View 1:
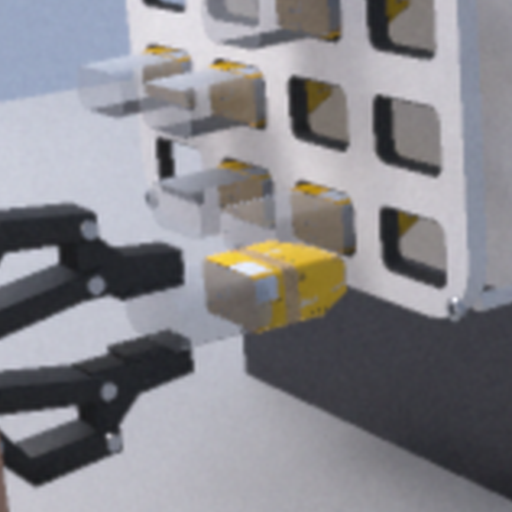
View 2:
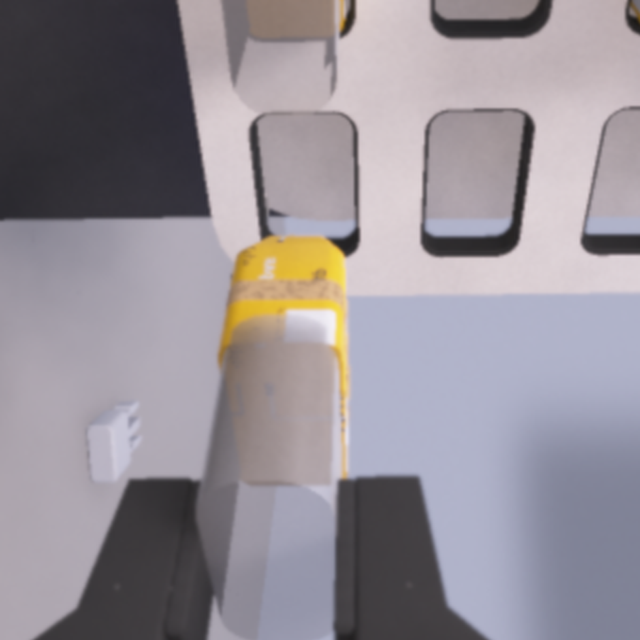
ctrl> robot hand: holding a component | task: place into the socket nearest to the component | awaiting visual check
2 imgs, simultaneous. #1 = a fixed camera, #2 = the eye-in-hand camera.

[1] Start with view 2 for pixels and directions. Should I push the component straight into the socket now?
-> Yes. It's lined up and straight, so guide it straight in.

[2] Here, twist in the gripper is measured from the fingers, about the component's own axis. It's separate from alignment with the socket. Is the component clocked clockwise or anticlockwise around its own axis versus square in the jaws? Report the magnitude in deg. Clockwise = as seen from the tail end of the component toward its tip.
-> 0.0 degrees
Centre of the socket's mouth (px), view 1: (412, 246)
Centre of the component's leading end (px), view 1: (328, 268)
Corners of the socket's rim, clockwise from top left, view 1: (379, 206), (443, 225), (446, 288), (383, 266)
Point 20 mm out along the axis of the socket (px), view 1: (354, 262)
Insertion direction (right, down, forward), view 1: [0.89, -0.26, 0.39]
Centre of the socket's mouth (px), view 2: (306, 190)
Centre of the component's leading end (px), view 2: (299, 280)
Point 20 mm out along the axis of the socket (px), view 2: (301, 250)
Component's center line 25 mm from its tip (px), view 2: (289, 383)
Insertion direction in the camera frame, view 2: [0.00, -0.66, 0.75]
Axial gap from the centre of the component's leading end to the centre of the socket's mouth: 28.8 mm
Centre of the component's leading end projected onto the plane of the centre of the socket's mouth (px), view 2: (306, 190)
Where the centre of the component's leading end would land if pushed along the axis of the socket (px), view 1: (412, 246)
